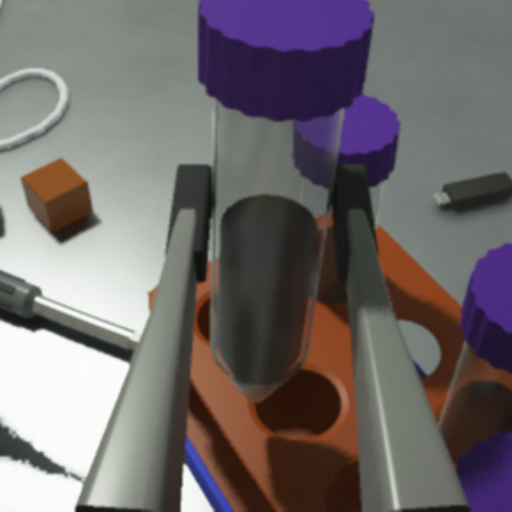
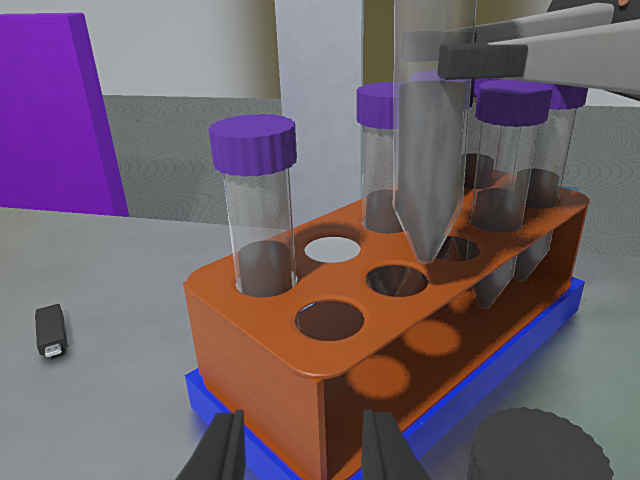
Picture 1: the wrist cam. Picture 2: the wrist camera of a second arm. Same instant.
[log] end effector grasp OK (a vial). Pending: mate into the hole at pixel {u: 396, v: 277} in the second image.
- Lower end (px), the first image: (255, 393)
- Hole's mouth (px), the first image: (298, 401)
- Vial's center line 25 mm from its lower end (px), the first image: (259, 340)
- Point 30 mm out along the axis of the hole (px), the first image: (301, 343)
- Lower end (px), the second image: (425, 260)
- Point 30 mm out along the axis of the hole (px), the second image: (399, 213)
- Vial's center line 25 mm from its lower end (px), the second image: (427, 200)
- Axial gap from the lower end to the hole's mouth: 14.7 mm
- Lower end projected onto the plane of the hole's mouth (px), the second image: (422, 291)
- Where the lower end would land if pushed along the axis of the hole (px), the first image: (255, 419)

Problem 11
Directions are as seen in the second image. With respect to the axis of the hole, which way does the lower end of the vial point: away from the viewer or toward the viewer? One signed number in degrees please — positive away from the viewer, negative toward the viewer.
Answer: -3

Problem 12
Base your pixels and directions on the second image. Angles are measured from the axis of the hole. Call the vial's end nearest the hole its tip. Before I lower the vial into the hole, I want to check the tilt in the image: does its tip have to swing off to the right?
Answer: No

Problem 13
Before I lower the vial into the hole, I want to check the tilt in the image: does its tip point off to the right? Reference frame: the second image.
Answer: Yes

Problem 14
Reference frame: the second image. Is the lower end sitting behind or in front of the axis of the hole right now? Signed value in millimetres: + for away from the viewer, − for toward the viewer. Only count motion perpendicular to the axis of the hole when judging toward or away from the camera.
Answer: -9.3

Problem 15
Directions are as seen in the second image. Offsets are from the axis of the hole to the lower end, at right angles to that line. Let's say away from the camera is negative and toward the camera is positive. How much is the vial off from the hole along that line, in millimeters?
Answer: +9.3 mm
